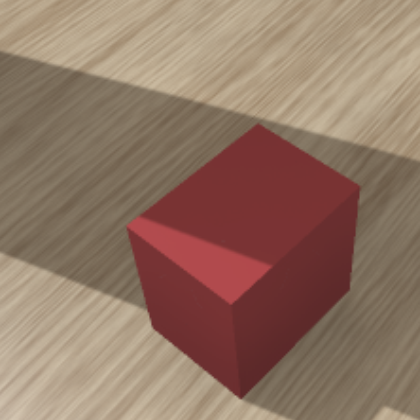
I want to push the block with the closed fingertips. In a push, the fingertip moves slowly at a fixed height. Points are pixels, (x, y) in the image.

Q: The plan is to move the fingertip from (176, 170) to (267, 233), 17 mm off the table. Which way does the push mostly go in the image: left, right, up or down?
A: right

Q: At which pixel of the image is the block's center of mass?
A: (249, 261)

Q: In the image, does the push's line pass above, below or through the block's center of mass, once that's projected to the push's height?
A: Above it

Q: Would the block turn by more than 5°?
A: Yes
